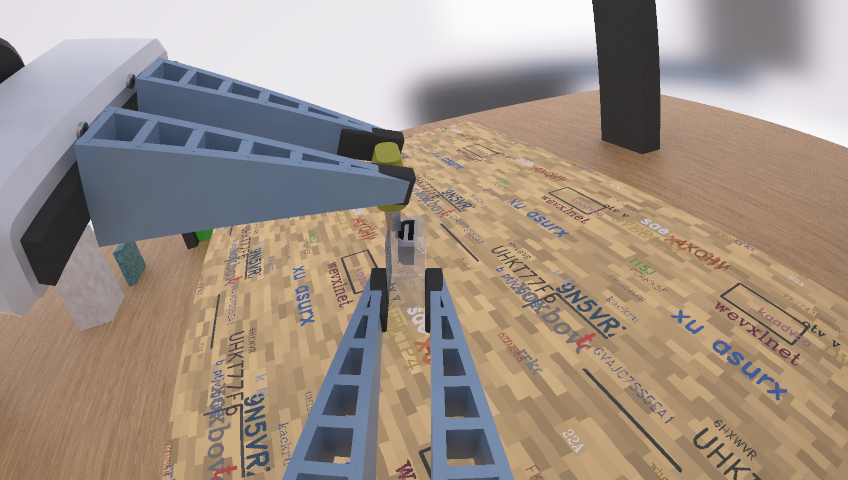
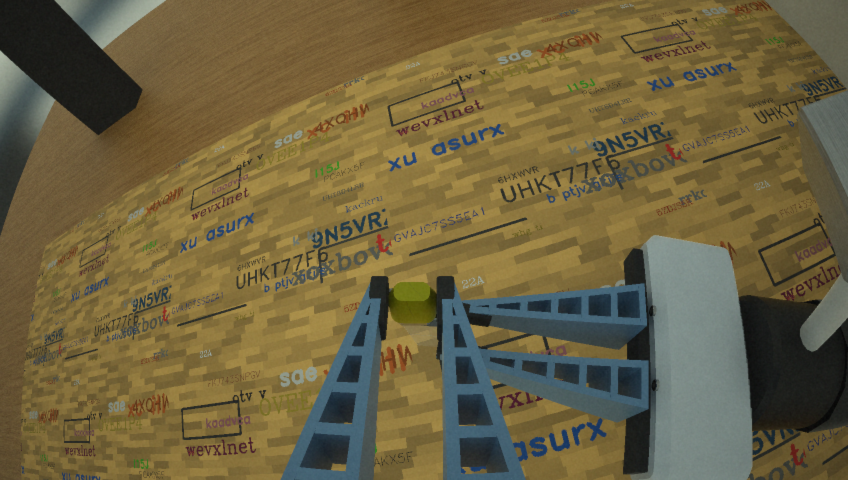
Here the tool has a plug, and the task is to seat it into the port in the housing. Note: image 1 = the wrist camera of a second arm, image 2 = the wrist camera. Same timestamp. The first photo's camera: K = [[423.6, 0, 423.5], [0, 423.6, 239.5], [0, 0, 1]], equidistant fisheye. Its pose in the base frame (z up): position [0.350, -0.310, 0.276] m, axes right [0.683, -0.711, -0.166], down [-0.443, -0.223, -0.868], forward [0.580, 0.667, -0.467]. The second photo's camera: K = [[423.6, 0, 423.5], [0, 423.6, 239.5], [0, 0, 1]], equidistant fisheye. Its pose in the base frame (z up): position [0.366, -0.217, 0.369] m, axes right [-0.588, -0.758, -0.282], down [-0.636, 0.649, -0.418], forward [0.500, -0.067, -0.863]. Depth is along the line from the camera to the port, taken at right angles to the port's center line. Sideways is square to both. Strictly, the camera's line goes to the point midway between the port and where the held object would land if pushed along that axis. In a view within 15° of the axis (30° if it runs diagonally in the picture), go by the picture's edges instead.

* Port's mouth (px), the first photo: (406, 230)
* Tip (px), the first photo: (391, 218)
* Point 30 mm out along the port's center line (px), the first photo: (404, 141)
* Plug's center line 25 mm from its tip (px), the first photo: (387, 154)
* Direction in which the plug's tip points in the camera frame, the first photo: [0.01, 0.73, 0.68]
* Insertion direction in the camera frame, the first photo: [0.00, 0.88, 0.48]
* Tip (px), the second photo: (414, 320)
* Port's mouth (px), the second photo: (430, 311)
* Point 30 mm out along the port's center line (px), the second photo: (408, 273)
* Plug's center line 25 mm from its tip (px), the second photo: (411, 292)
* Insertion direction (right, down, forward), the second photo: [0.25, 0.56, 0.79]
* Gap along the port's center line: 0.18 cm
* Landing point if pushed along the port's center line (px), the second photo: (415, 322)
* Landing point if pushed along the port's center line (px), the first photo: (392, 223)
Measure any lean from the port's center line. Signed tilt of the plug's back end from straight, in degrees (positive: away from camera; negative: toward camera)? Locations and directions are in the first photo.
-14°
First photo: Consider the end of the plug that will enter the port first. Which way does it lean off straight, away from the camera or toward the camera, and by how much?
Away from the camera, 14°
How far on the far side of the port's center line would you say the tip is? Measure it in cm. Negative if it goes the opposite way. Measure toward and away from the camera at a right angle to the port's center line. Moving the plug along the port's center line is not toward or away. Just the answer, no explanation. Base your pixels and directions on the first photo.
0.54
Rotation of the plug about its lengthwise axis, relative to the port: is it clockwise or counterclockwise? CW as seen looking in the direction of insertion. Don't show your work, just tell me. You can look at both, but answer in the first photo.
Counterclockwise
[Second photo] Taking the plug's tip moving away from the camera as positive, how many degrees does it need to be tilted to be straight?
-9°
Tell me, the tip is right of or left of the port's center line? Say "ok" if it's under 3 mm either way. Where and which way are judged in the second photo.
Left
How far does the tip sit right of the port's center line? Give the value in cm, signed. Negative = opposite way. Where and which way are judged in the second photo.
-0.71
